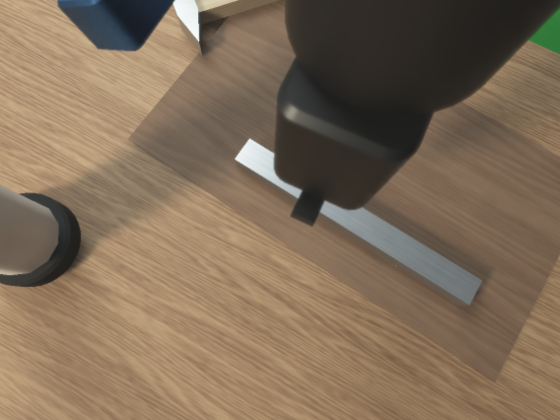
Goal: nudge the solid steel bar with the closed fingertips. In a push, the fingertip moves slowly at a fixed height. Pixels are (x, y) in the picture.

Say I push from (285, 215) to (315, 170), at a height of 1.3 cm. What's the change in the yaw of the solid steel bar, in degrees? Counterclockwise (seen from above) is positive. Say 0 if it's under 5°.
-18

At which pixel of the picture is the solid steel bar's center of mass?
(351, 219)

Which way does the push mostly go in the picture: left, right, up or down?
up
